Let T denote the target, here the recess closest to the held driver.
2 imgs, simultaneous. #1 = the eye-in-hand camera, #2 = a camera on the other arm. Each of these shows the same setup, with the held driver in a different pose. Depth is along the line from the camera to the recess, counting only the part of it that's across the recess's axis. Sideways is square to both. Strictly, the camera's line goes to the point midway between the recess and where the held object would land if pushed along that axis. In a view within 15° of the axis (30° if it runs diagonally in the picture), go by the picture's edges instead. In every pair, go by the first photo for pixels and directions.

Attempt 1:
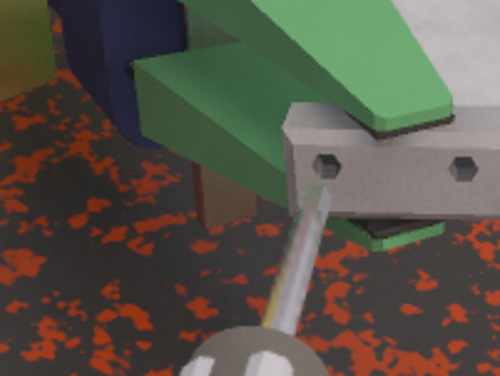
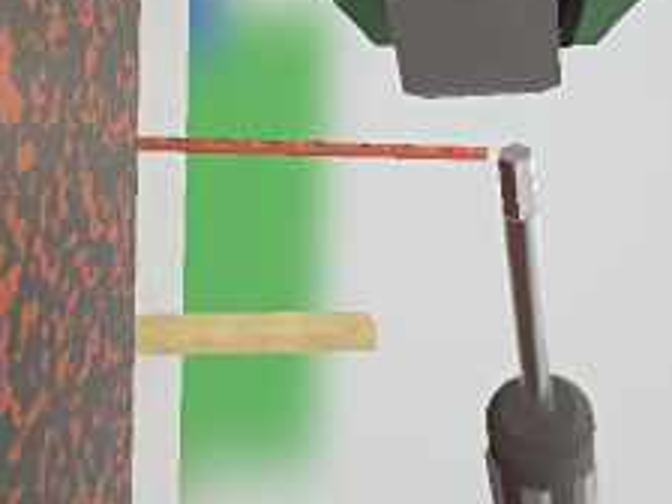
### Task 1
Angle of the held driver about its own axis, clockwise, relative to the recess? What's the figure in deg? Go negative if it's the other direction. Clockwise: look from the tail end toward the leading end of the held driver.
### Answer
0
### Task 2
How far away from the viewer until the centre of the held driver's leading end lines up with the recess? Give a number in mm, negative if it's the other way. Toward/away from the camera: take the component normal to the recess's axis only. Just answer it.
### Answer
0.0
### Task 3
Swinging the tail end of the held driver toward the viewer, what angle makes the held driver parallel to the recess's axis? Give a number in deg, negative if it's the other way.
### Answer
0
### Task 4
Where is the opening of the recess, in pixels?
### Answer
[326, 166]
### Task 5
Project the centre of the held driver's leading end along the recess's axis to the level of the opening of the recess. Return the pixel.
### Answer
[326, 166]
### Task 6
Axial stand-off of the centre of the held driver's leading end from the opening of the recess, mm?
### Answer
13.1 mm

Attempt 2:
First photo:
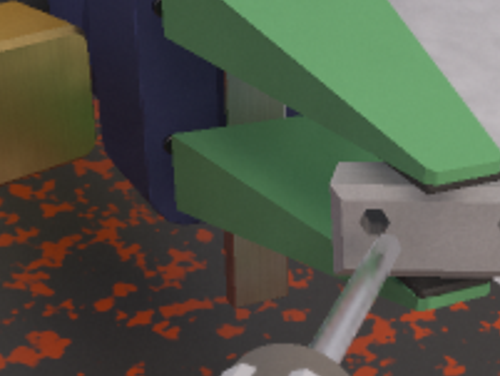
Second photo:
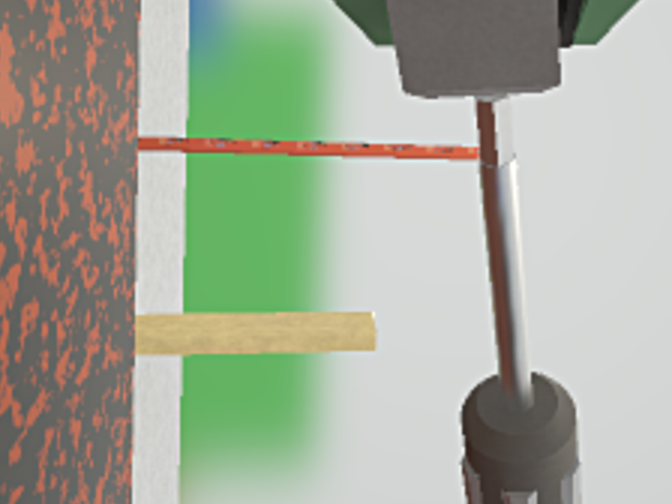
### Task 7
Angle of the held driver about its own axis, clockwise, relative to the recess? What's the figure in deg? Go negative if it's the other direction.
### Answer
+8
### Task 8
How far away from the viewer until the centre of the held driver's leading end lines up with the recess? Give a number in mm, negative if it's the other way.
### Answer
-1.8
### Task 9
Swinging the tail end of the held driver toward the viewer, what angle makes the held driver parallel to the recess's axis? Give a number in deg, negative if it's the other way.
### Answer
+2
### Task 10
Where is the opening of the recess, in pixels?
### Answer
[374, 222]
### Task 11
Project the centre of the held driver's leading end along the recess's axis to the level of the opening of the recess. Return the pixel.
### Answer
[390, 235]
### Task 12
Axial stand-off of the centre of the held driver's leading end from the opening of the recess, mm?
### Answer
4.9 mm
